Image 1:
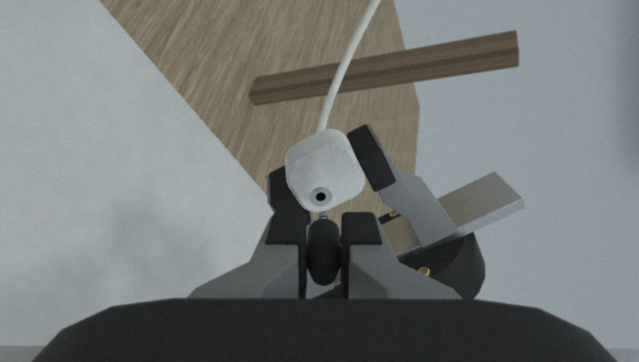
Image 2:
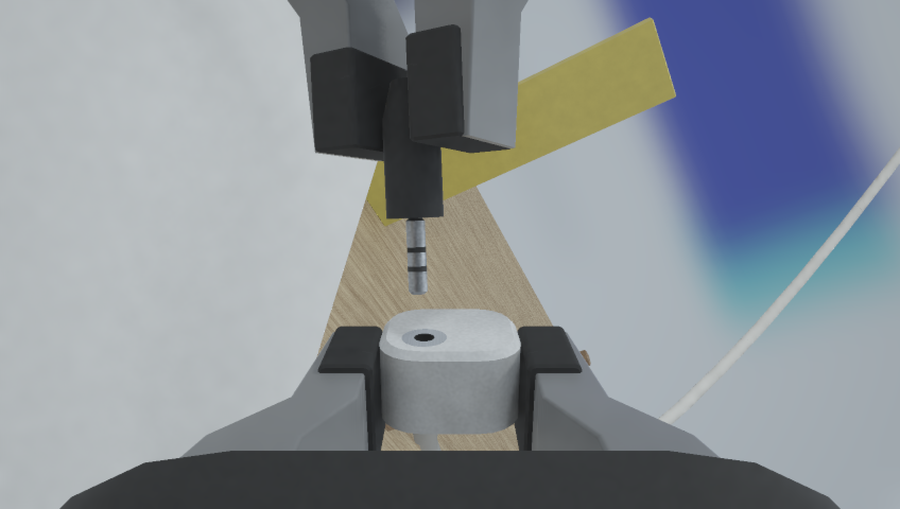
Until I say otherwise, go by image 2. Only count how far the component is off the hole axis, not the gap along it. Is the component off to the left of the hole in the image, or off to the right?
It's off to the left.

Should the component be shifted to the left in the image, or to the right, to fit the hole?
It should be shifted to the right.

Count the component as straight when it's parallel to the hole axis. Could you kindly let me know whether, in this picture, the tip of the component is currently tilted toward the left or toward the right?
The tip is tilted toward the right.

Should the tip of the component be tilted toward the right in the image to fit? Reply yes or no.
no

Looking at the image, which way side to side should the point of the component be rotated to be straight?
Left

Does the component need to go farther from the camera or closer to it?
Farther from the camera, by 2 mm.

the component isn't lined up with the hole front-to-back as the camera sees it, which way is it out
forward, toward the camera

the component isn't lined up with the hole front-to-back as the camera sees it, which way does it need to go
back, away from the camera

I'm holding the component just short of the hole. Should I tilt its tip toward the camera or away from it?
Away from the camera.
